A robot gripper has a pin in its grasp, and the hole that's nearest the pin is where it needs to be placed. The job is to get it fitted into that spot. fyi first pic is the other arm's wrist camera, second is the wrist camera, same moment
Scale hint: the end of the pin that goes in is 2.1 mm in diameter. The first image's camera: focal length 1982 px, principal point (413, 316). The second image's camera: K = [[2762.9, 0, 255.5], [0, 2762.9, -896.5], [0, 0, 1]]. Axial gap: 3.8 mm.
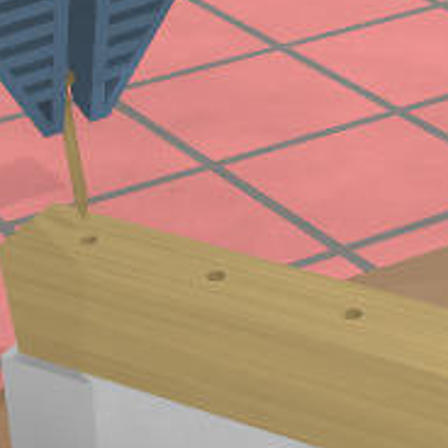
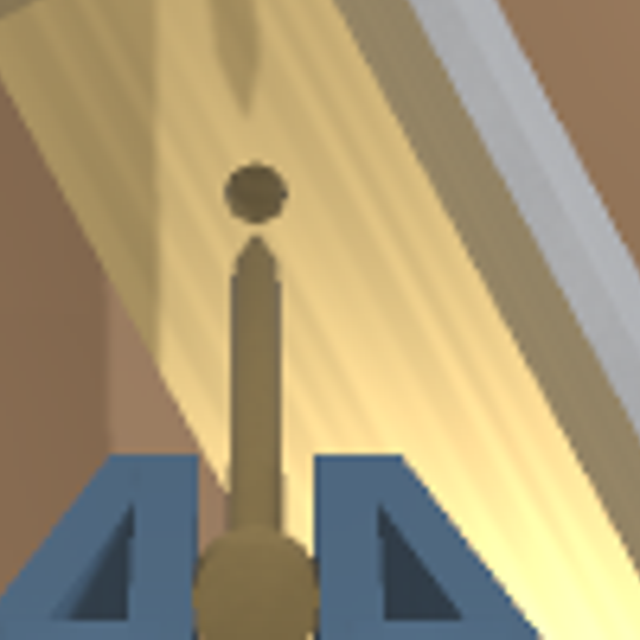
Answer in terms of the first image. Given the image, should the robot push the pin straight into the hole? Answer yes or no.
Yes. It's lined up and straight, so guide it straight in.
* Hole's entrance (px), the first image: (88, 240)
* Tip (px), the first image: (84, 220)
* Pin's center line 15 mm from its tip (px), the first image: (70, 139)
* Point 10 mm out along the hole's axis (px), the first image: (78, 187)
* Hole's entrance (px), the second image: (255, 193)
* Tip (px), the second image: (255, 235)
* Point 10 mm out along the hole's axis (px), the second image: (255, 307)
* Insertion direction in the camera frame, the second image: [0.00, -0.09, 1.00]
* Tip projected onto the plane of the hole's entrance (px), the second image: (255, 194)
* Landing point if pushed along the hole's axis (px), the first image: (88, 240)
